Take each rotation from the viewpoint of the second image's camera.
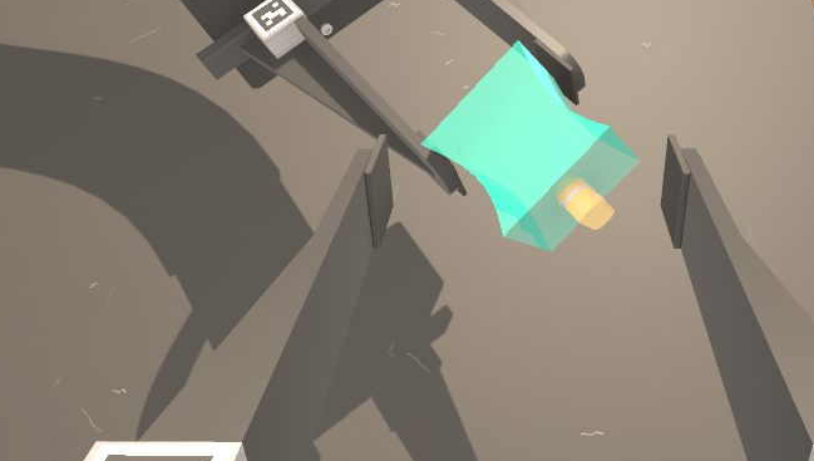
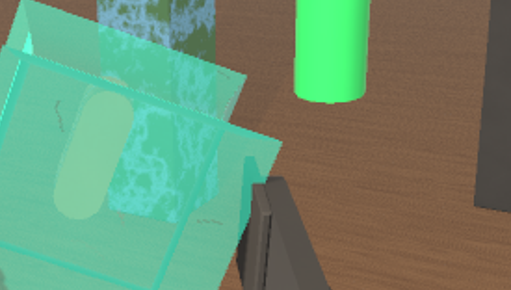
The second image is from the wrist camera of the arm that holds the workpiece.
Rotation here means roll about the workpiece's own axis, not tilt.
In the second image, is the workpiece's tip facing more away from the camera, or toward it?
Away

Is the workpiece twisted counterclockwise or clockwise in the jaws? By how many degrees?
Clockwise, 19°
